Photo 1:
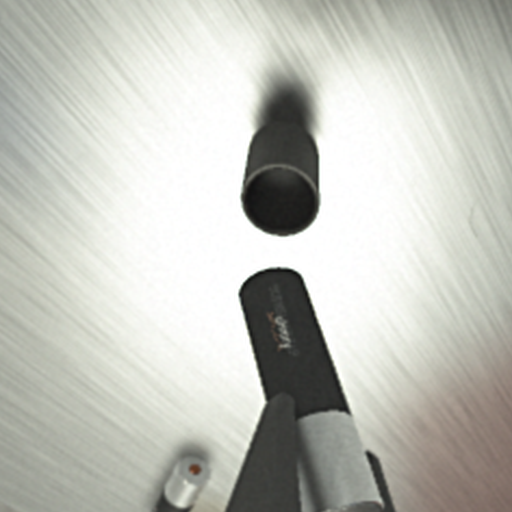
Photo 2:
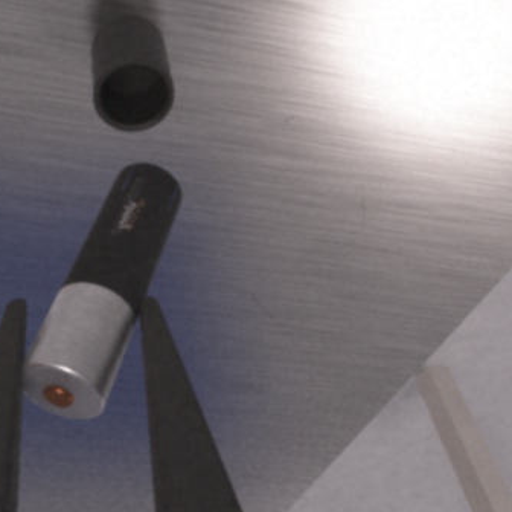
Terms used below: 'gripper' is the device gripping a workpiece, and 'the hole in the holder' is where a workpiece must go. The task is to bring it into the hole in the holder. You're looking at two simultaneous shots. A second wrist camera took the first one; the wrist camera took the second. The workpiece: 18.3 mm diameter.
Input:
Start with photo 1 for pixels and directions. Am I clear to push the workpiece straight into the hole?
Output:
Not yet. Swing the workpiece's tail end 17 degrees left and 12 degrees towards the camera, pivoting on its tip. Then push it straight in.

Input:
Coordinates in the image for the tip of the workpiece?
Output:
(271, 289)

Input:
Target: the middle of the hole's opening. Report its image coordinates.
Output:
(280, 203)

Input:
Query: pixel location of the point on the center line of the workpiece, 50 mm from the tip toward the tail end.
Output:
(323, 459)

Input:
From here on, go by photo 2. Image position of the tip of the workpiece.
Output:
(148, 190)

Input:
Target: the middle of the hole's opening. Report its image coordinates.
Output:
(133, 97)

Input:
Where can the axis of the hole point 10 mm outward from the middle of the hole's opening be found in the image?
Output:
(136, 115)

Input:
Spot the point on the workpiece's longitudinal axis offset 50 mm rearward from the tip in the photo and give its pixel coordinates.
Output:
(85, 335)

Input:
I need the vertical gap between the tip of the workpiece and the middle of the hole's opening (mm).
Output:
45.3 mm

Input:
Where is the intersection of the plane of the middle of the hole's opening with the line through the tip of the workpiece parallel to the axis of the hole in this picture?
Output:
(136, 97)

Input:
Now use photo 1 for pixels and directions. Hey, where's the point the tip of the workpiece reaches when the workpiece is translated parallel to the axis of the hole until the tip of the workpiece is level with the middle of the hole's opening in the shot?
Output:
(278, 201)

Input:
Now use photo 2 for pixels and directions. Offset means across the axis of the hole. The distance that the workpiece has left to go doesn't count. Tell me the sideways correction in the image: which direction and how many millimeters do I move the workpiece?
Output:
Left, 0.9 mm
